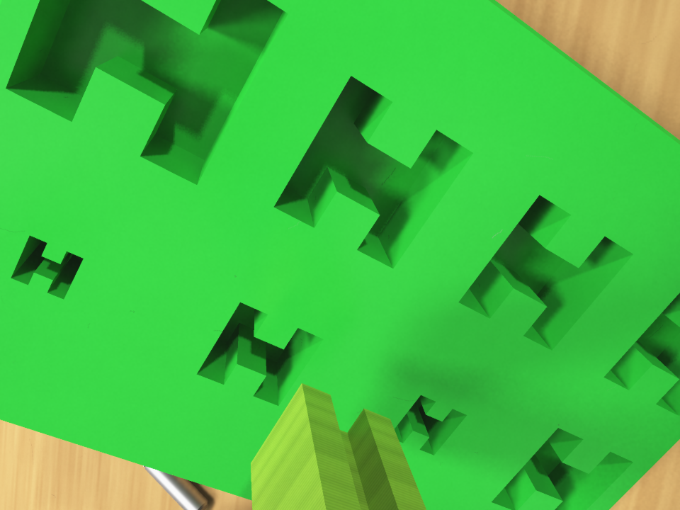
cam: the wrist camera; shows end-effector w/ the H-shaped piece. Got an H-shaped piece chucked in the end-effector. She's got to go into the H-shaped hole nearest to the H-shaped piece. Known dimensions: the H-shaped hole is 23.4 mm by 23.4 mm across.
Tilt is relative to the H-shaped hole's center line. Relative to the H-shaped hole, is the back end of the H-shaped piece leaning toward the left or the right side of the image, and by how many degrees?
Toward the right side, 2 degrees
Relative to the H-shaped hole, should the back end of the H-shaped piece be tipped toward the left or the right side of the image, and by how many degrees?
Toward the left side, 2 degrees
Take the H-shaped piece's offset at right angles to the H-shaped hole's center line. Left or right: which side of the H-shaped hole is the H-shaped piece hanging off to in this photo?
right
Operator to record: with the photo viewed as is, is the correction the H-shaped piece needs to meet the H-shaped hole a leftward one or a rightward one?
Leftward
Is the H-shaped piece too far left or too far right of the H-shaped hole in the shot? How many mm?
Right, 12.7 mm
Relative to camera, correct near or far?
Near
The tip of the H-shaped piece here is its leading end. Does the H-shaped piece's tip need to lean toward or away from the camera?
It needs to lean toward the camera.
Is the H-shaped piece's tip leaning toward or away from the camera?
It's leaning away from the camera.
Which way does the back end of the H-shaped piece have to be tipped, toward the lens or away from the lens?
Away from the lens
